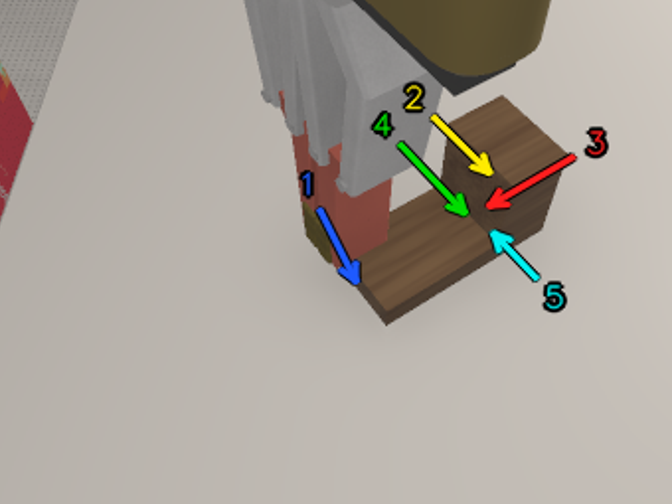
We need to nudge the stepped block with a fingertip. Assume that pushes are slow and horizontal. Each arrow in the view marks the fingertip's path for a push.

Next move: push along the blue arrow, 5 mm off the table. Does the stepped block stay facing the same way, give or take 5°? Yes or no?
No
